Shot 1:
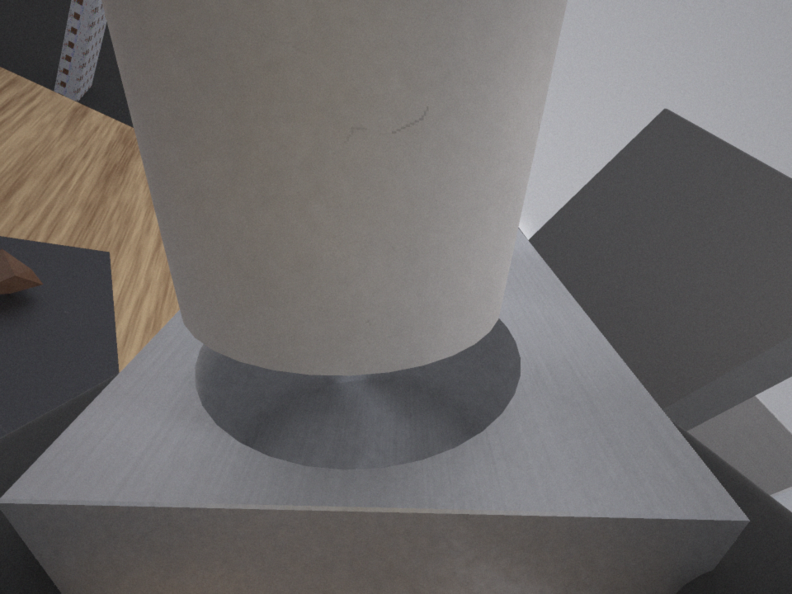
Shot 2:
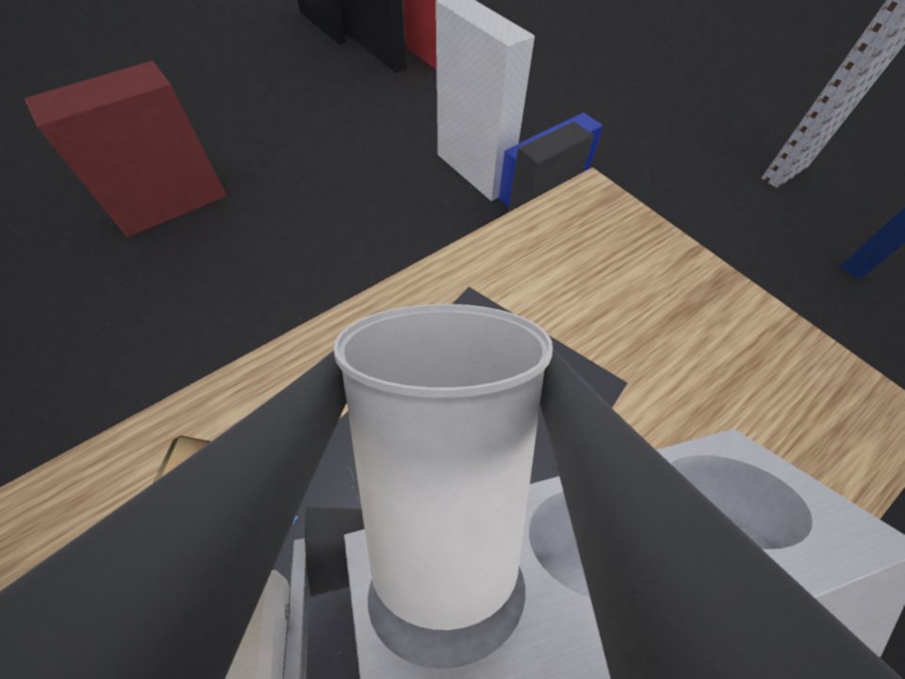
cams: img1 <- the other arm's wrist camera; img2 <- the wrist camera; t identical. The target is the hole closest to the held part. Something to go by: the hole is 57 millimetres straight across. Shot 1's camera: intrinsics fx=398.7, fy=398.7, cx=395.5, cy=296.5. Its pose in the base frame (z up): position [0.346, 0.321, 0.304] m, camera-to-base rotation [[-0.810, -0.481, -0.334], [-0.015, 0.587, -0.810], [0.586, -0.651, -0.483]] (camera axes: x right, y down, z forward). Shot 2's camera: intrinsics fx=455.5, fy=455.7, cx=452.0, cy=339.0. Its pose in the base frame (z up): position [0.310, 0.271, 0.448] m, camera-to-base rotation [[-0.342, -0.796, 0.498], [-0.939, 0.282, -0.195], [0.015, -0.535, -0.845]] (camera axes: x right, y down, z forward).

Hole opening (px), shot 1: [362, 337]
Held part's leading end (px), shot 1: [348, 285]
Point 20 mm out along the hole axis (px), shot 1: [361, 235]
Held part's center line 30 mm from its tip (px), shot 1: [346, 93]
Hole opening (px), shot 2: [446, 586]
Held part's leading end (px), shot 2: [444, 558]
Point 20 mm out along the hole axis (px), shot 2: [442, 545]
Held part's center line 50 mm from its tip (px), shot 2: [444, 443]
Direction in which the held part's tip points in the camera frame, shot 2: [0.00, 0.92, 0.39]
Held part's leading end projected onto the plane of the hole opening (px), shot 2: [446, 579]
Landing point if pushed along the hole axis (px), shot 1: [349, 334]
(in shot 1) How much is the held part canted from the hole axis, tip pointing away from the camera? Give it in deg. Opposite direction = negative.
-3
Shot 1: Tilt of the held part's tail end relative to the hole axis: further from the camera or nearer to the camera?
Further
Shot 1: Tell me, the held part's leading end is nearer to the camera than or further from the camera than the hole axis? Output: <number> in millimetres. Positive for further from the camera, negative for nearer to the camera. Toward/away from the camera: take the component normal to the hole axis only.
1.1
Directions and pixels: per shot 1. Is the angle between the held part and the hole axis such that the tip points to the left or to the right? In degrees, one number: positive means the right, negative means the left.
-1
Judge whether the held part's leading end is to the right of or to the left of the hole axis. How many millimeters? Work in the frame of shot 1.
Left, 2.4 mm
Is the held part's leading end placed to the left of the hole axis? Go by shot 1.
Yes
